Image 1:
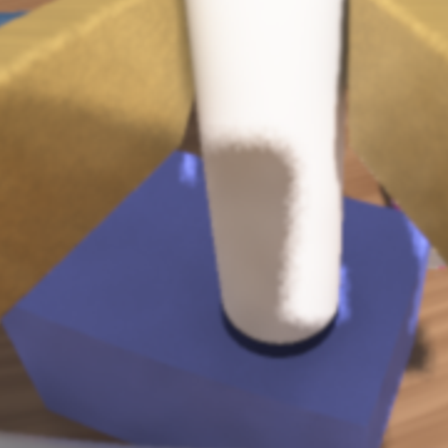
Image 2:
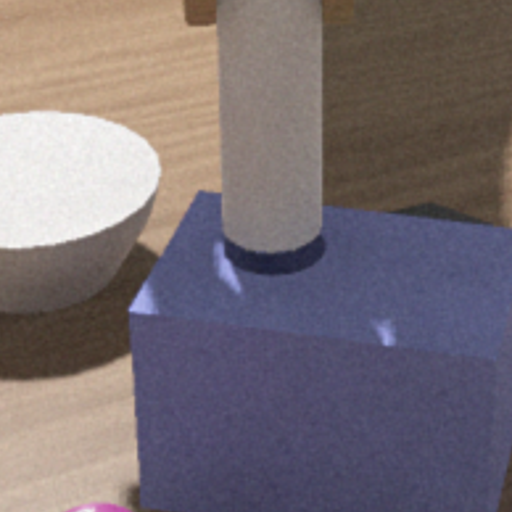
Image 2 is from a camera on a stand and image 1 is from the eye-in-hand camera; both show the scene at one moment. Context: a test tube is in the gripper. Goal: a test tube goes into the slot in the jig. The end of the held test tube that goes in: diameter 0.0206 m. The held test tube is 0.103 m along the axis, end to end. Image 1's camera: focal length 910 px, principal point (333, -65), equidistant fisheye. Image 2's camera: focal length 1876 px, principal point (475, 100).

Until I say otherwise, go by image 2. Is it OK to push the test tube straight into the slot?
Yes. It's lined up and straight, so push it straight in.
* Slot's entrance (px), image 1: (279, 307)
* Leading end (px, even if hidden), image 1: (280, 296)
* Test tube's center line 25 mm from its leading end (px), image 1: (276, 212)
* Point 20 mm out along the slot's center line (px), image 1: (276, 244)
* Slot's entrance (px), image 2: (274, 246)
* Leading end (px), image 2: (272, 228)
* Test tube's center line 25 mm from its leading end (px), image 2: (270, 124)
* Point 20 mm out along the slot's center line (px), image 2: (273, 164)
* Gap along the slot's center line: 4.3 mm
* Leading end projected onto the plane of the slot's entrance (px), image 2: (272, 245)
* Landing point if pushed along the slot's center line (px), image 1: (281, 308)
